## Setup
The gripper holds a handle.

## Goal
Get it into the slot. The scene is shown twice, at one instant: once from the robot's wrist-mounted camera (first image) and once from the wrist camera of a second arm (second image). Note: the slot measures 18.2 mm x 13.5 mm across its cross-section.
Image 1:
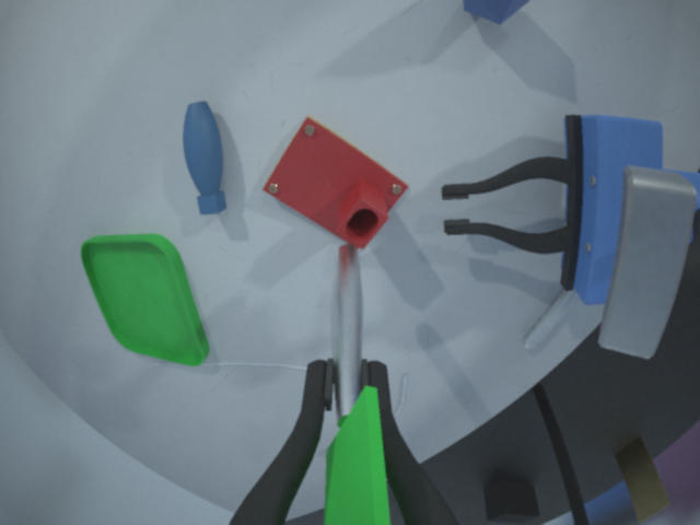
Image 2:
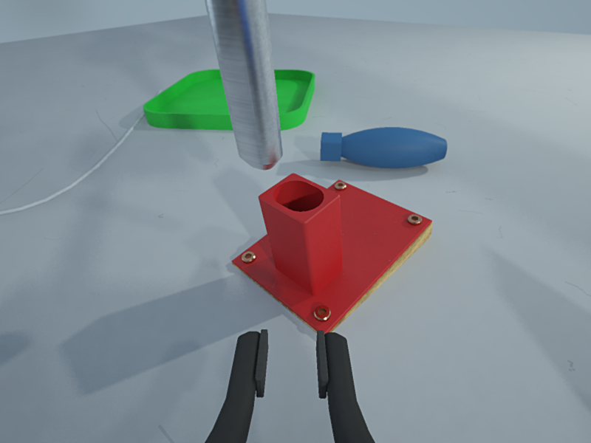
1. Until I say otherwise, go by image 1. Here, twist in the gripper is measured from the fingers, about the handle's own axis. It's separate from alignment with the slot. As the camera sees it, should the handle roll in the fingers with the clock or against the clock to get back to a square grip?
against the clock

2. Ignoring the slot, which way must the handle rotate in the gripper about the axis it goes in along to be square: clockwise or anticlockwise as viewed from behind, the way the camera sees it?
anticlockwise

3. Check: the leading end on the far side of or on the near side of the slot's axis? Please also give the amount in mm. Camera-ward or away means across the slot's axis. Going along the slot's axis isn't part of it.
far side, 13.0 mm

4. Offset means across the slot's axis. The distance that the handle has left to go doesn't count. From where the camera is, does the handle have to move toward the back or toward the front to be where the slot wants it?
front

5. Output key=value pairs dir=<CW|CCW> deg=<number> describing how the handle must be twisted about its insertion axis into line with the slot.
dir=CW deg=16

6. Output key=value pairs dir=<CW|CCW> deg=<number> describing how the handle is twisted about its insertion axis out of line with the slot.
dir=CCW deg=16

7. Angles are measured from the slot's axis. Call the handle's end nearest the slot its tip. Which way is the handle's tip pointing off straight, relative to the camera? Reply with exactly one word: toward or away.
away

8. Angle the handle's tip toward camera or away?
toward

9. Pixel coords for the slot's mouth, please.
[362, 225]

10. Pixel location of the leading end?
[345, 254]

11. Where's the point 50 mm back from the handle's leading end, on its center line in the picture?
[346, 316]

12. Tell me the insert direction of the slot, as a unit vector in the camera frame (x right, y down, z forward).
[0.02, -0.50, 0.86]

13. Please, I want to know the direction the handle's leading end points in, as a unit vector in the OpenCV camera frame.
[-0.02, -0.45, 0.89]

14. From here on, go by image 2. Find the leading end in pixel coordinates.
[262, 163]

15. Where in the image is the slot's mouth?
[298, 195]

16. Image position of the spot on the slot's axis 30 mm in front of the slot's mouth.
[285, 107]

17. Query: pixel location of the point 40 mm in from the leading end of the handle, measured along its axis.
[240, 33]

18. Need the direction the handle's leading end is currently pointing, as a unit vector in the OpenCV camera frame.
[0.07, 0.70, 0.71]

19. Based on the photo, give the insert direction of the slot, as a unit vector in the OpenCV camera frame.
[0.12, 0.73, 0.67]

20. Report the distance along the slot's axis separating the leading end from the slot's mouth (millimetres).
7.3 mm

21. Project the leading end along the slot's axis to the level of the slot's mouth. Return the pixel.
[266, 180]

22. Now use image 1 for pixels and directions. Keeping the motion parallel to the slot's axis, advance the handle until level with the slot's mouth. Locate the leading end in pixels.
[346, 248]
